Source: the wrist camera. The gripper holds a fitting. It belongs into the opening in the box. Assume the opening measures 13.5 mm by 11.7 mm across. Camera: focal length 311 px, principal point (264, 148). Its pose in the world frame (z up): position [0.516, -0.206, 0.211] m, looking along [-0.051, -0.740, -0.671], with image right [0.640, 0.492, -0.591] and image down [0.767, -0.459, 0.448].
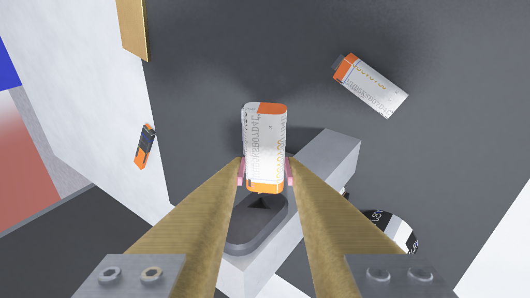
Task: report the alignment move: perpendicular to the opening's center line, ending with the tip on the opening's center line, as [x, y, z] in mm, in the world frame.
[-0.1, -0.1, 4.9]
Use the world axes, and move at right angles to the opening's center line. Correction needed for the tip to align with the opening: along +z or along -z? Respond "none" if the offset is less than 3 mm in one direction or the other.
+z
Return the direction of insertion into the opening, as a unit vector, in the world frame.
[0.61, -0.79, 0.00]
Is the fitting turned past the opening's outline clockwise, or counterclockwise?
counterclockwise
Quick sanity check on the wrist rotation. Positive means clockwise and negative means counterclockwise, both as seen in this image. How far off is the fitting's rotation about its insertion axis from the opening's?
-28°
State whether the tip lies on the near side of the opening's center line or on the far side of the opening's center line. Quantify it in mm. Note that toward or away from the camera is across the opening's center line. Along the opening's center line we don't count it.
far side, 3.8 mm
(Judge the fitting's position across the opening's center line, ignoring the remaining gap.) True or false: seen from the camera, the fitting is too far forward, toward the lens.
False
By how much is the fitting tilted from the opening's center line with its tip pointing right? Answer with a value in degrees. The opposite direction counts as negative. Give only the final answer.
0
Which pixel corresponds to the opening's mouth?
(259, 203)
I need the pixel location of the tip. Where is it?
(265, 192)
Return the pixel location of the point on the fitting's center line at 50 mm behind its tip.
(265, 113)
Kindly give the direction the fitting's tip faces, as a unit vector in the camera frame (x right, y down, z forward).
[0.00, 0.83, 0.56]
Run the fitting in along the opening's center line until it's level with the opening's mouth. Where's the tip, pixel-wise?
(265, 198)
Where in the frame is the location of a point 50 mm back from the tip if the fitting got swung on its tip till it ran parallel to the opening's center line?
(265, 113)
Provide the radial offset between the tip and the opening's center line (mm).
4.9 mm
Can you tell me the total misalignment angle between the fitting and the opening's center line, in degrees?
0 degrees
